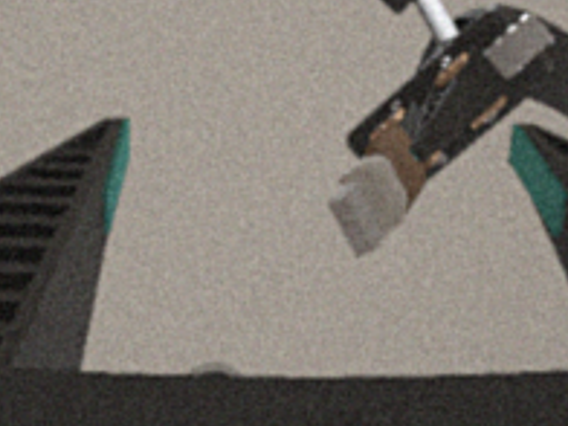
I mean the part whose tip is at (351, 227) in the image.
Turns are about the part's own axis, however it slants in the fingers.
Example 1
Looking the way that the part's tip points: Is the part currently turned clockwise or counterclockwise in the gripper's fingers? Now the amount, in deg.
counterclockwise, 14°
